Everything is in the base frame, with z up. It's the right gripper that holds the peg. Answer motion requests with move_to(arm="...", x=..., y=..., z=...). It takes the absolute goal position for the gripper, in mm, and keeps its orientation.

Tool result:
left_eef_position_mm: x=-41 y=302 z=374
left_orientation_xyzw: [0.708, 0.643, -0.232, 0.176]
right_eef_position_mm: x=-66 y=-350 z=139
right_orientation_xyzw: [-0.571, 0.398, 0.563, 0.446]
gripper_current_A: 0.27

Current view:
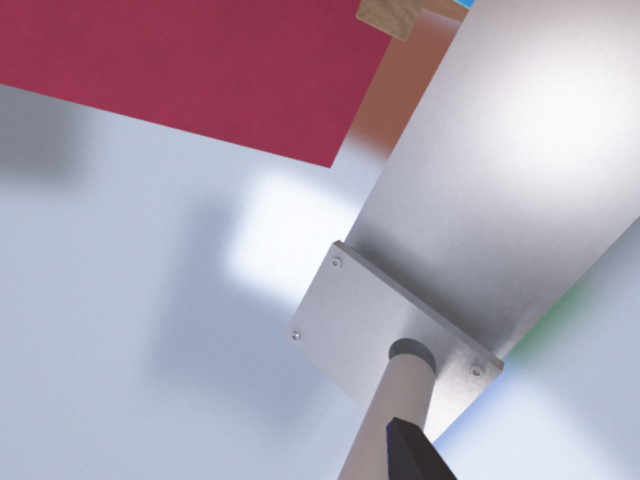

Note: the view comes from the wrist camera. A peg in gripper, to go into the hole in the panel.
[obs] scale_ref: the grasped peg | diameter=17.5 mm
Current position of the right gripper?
x=-66 y=-350 z=139

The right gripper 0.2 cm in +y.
move_to(arm="right", x=-66, y=-348, z=139)
